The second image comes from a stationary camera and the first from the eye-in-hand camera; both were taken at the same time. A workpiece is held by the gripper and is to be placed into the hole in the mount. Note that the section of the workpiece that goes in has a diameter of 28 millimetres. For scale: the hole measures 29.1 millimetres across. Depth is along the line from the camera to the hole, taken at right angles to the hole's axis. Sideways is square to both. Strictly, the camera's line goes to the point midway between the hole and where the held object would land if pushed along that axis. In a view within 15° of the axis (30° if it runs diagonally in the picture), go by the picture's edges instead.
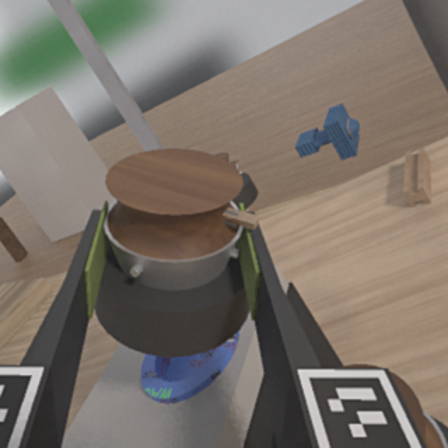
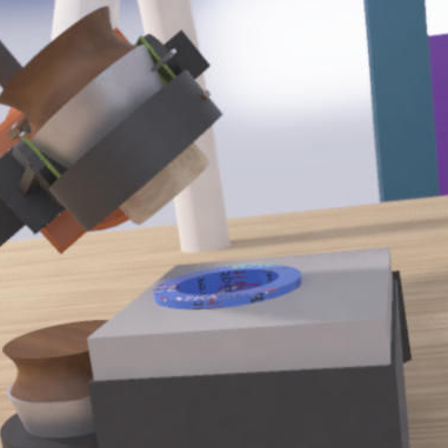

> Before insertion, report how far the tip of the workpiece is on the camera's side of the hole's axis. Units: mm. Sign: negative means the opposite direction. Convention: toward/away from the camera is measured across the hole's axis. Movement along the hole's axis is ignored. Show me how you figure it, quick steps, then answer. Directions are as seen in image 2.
Image 2: tip at (173, 194), hole at (227, 281)
Image 1: tip at (172, 310), hole at (187, 346)
Let g be the gap along the axis, d the offset away from image 2's camera, and s the offset to the right in image 2
s ≈ -11.6 mm
In image 2 it looks 26.3 mm out along the axis: 0.98 g + 0.21 d + 0.01 s = 26.3
In image 1 it looks 11.4 mm out along the axis: 0.84 g - 0.45 d + 0.32 s = 11.4
Solving: g = 24.4 mm, d = 12.0 mm
So: -12.0

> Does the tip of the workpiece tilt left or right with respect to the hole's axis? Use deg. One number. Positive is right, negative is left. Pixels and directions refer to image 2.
33
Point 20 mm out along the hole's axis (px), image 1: (159, 305)
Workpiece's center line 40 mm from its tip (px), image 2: (77, 83)
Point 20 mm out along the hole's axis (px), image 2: (218, 209)
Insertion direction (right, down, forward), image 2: [0.12, 0.97, 0.21]
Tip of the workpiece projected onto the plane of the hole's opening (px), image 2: (185, 278)
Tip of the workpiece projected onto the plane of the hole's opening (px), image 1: (209, 365)
